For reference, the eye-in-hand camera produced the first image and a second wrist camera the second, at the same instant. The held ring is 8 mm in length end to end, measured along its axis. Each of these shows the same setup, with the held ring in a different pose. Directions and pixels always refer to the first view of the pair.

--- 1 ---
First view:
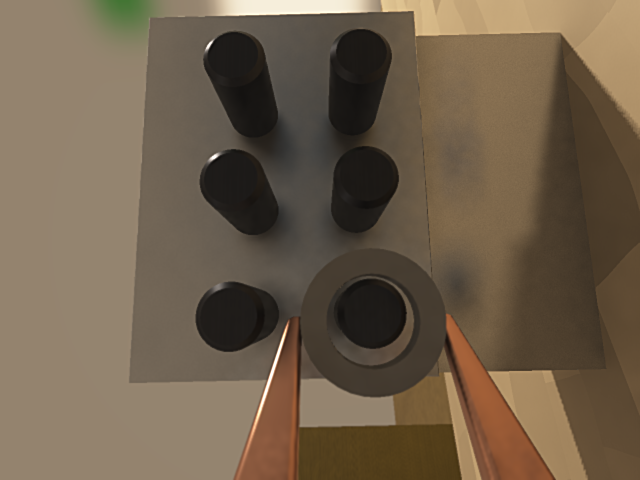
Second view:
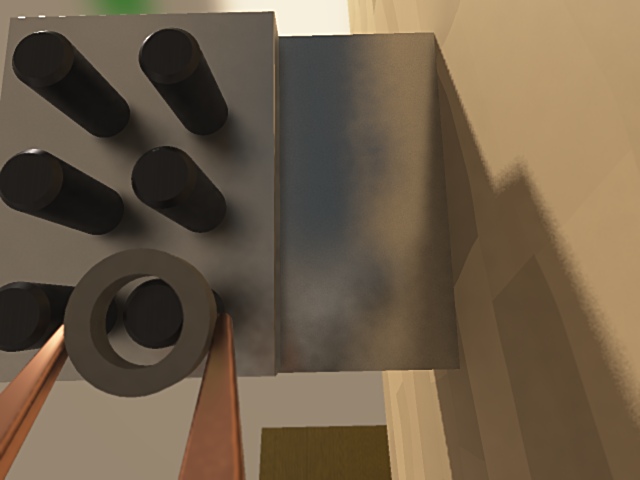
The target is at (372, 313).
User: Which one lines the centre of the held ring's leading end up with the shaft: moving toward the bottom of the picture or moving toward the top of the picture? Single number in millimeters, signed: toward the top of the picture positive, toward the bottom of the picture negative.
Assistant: 2
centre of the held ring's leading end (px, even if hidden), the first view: (369, 319)

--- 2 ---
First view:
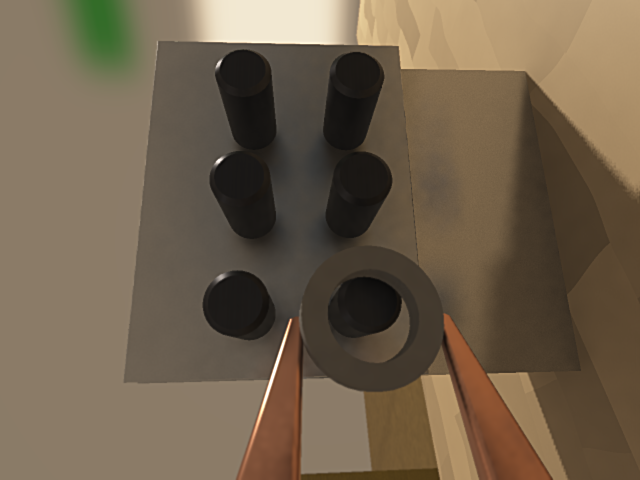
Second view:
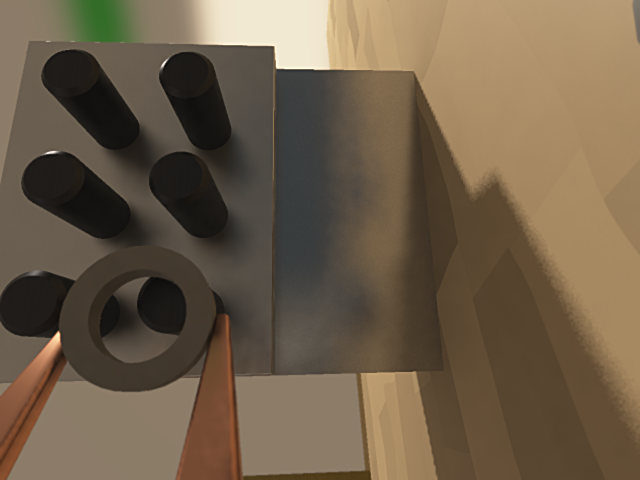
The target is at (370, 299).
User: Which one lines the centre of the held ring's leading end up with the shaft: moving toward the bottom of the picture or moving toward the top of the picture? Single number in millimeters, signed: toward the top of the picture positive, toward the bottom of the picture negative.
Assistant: 7
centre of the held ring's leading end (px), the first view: (367, 319)

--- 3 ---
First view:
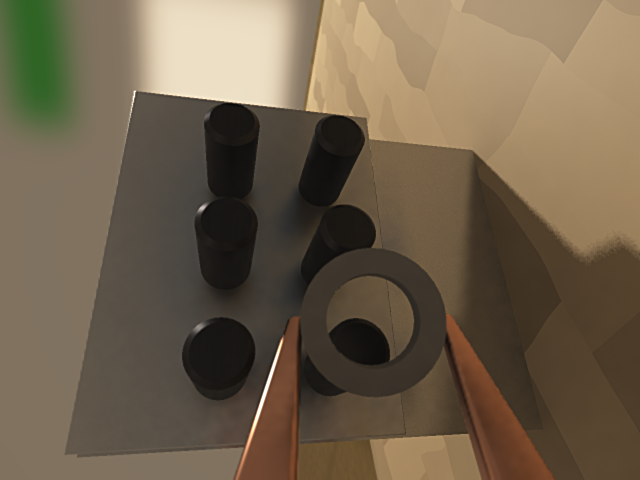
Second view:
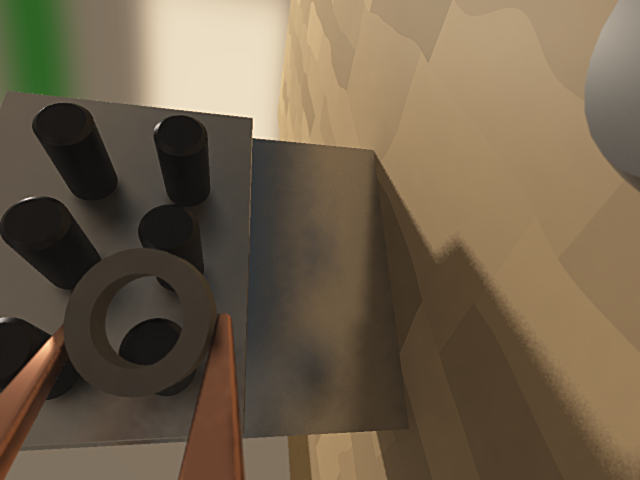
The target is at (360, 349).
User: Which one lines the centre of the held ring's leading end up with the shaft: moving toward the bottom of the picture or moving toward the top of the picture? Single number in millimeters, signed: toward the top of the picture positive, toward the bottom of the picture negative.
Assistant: -6
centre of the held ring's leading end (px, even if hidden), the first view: (369, 319)

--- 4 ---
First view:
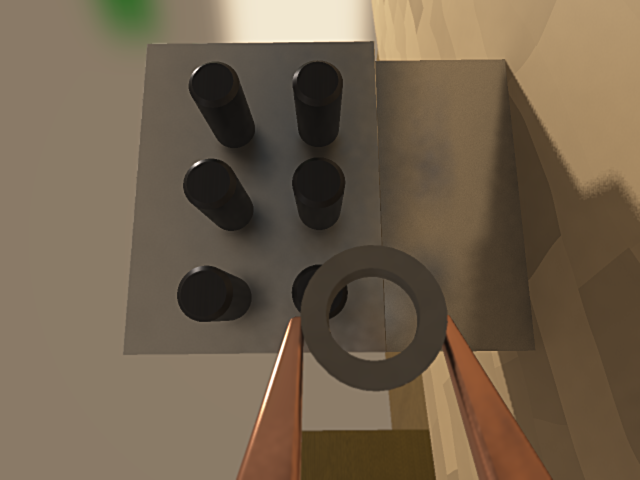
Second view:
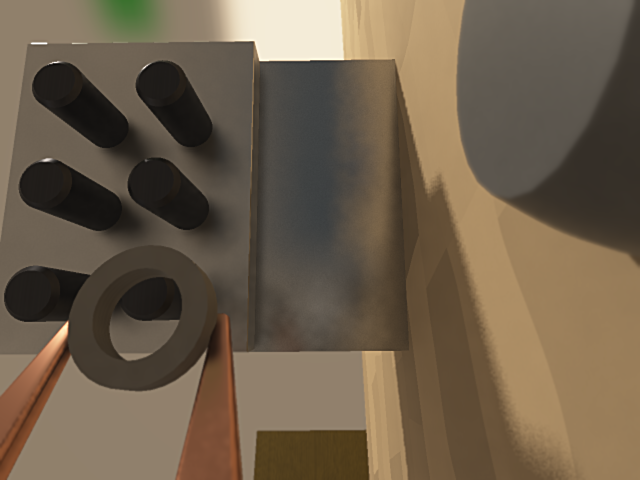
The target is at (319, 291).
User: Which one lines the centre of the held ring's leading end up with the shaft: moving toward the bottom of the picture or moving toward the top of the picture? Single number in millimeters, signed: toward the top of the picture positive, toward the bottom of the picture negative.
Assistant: 9
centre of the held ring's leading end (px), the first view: (372, 318)
